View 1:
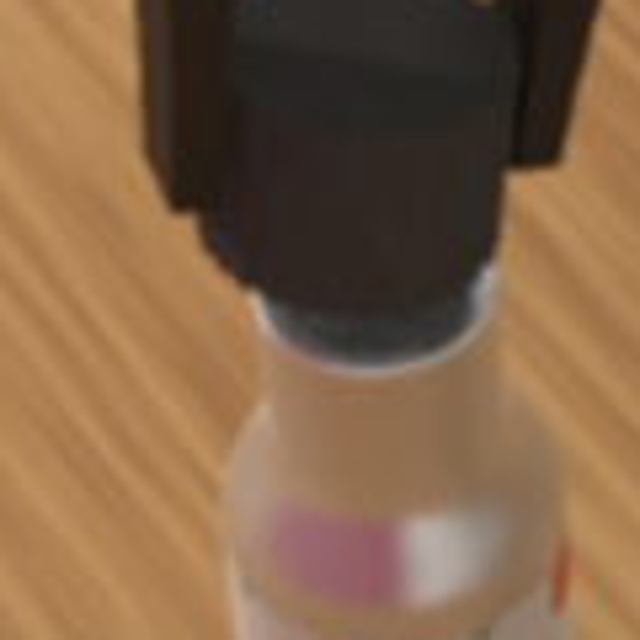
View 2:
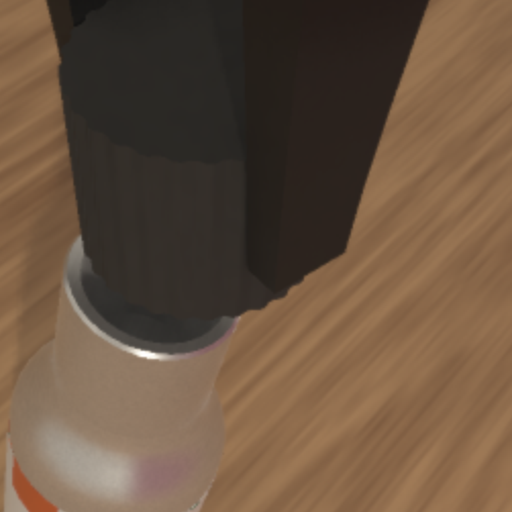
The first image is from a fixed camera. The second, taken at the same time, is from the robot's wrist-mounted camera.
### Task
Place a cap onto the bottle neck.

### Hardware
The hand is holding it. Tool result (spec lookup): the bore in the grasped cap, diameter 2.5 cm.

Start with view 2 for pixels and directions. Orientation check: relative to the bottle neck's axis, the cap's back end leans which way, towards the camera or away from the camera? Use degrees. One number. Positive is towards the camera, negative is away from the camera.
-0.7
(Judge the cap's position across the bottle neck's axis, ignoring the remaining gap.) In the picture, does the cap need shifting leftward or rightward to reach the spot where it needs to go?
It needs shifting leftward.
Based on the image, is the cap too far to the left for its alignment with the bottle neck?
No
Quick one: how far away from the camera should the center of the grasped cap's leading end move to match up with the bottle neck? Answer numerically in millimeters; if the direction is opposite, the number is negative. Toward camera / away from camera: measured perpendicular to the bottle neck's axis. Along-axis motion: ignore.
+0.1
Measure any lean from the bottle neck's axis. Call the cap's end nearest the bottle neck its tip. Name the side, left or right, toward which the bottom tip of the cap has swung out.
right
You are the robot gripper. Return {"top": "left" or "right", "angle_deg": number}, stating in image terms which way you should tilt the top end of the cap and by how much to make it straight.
{"top": "right", "angle_deg": 13.3}
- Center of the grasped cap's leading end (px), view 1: [346, 226]
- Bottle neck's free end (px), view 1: [375, 278]
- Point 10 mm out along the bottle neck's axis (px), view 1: [369, 204]
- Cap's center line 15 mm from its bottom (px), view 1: [358, 89]
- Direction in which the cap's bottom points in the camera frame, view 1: [-0.06, 0.66, 0.75]
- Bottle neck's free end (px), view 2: [155, 282]
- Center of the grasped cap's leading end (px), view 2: [201, 229]
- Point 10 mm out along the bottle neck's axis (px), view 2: [170, 222]
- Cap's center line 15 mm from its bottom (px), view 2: [201, 110]
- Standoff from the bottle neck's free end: 10.5 mm
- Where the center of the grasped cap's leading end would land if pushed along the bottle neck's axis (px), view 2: [183, 292]
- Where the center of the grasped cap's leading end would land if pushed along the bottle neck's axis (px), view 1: [353, 303]
